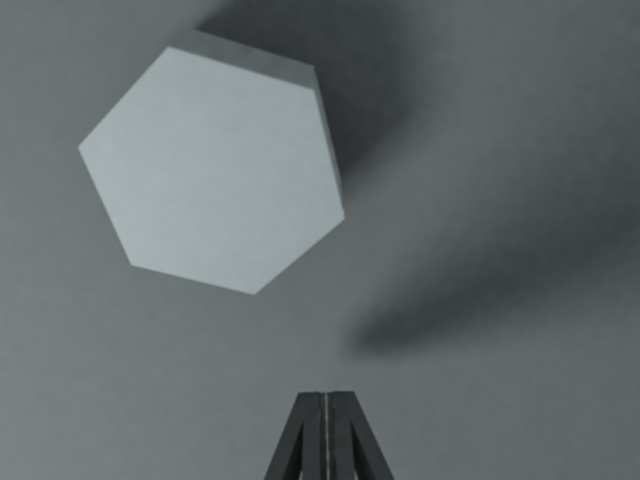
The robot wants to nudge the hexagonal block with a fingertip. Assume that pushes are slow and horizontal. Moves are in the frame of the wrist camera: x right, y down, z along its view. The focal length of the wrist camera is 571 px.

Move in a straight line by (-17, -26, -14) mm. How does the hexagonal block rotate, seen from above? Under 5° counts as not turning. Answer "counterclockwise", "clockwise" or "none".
clockwise

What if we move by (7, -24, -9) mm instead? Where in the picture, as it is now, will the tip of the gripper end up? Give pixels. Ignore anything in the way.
(373, 269)

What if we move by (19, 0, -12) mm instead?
(455, 428)

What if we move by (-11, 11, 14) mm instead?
(269, 438)
